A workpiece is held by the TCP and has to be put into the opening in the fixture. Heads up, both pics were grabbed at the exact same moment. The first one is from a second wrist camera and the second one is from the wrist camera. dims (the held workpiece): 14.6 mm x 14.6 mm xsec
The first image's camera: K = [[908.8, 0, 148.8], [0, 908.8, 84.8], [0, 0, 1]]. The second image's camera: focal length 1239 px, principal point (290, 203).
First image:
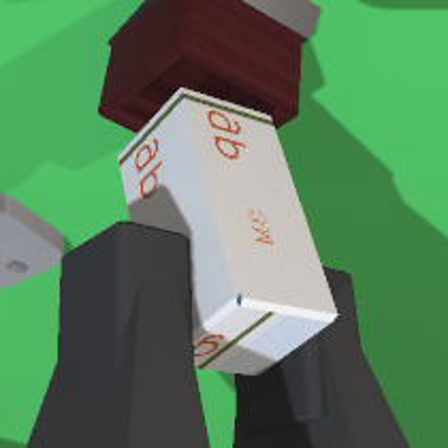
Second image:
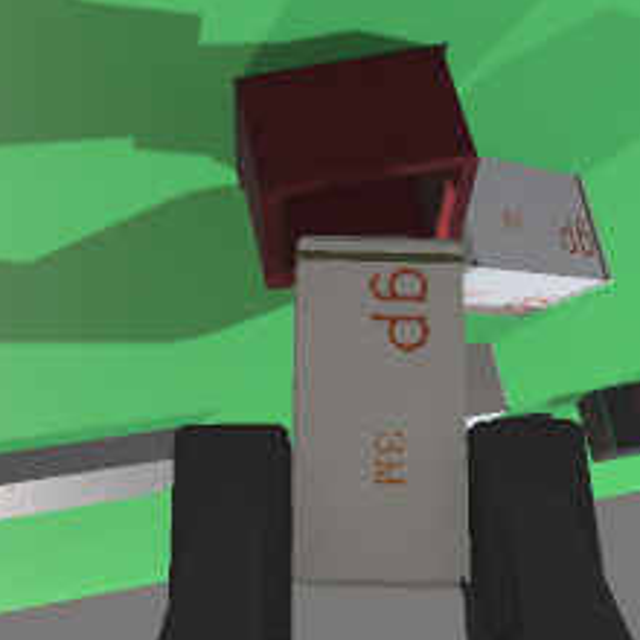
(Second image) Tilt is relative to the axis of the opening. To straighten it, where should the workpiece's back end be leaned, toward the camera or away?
It should be leaned toward the camera.

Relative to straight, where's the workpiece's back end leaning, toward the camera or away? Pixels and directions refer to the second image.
It's leaning away from the camera.

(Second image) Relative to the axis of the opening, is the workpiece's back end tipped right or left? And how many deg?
Left, 15 degrees

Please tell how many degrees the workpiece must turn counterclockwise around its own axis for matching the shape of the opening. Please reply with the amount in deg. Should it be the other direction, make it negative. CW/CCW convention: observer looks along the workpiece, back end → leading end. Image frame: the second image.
0
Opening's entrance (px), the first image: (195, 112)
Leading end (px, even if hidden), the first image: (192, 132)
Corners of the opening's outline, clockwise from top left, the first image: (116, 112), (182, 61), (277, 112), (207, 157)
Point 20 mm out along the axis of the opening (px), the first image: (177, 247)
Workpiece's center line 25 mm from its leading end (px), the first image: (237, 302)
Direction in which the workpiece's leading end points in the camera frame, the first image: [-0.17, -0.74, 0.65]
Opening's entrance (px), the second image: (366, 227)
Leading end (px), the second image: (374, 255)
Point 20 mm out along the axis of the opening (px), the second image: (418, 422)
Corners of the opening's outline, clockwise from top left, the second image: (287, 200), (453, 171), (436, 250), (287, 277)
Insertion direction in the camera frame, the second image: [-0.20, -0.85, 0.49]
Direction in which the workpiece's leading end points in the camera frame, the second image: [0.02, -0.96, 0.29]
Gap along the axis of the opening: 3.1 mm
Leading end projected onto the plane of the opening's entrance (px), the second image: (366, 226)
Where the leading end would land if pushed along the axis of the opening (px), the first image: (195, 112)
